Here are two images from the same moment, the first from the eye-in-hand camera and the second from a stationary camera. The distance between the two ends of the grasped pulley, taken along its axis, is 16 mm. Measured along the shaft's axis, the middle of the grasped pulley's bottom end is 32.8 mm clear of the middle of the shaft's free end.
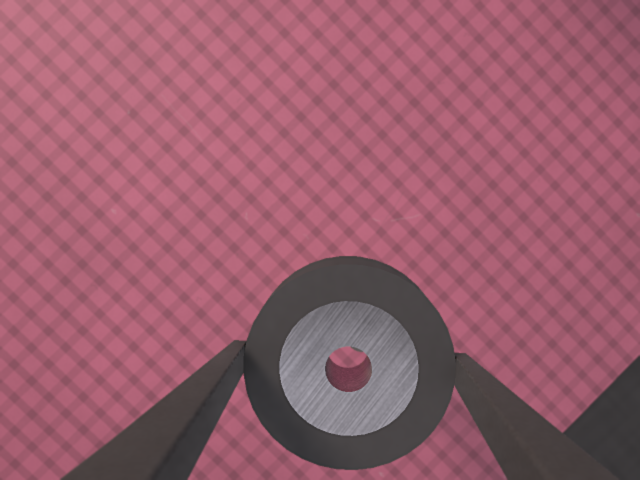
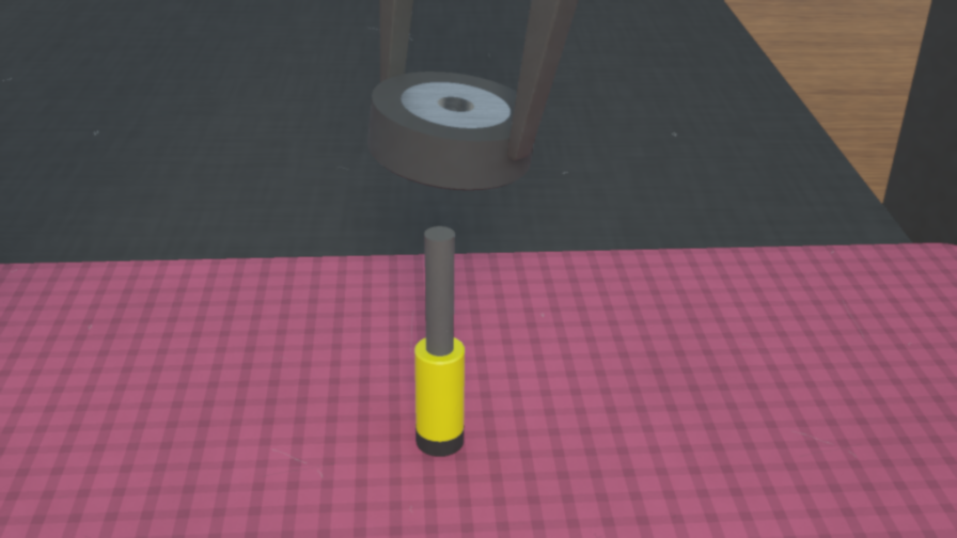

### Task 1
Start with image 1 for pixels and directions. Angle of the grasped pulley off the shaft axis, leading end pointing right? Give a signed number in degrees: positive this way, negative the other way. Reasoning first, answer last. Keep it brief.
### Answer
Leading end at (347, 347)
10 mm back along its center line: (348, 360)
If it were straight, that would be at (352, 358)
The difference has a component of 4.0 px left
At about 4.12 px/mm, that's 4.0 / 4.12 = 1.0 mm
Its back end leans asin(1.0 / 10) = 6° that way, so its leading end points right
Answer: +6
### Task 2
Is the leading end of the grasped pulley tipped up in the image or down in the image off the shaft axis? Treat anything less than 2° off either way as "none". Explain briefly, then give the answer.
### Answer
Leading end at (347, 347)
10 mm back along its center line: (348, 360)
If it were straight, that would be at (352, 358)
The difference has a component of 2.9 px down in the image
At about 4.11 px/mm, that's 2.9 / 4.11 = 0.7 mm
Its back end leans asin(0.7 / 10) = 4° that way, so its leading end points up in the image
Answer: up
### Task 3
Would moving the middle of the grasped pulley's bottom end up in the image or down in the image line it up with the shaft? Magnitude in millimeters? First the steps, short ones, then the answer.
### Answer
Leading end at (347, 347), shaft at (361, 337)
Gap along the axis ≈ 32.8 mm
Pushed straight on, it lands at (336, 323)
Its miss has a component of 14.6 px up in the image
Scale that way ≈ 3.01 px/mm
Offset = 14.6 / 3.01 = 4.9 mm
Answer: 4.9 mm down
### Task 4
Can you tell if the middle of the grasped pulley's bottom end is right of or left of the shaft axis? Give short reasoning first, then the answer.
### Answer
Leading end at (347, 347), shaft at (361, 337)
Gap along the axis ≈ 32.8 mm
Pushed straight on, it lands at (336, 323)
Its miss has a component of 25.1 px left
Scale that way ≈ 3.01 px/mm
Offset = 25.1 / 3.01 = 8.3 mm
Answer: left
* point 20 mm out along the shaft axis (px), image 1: (371, 352)
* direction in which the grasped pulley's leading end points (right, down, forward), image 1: [0.04, -0.10, 0.99]
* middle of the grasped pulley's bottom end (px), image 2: (449, 152)
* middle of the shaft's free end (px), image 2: (439, 233)
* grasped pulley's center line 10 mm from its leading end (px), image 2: (453, 122)
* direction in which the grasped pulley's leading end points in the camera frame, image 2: [-0.14, 0.84, 0.52]
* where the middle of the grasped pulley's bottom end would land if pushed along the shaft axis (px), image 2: (448, 247)
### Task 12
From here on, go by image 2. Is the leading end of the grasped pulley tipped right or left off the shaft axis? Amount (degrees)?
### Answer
7° left
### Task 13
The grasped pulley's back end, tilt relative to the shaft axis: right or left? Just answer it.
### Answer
right
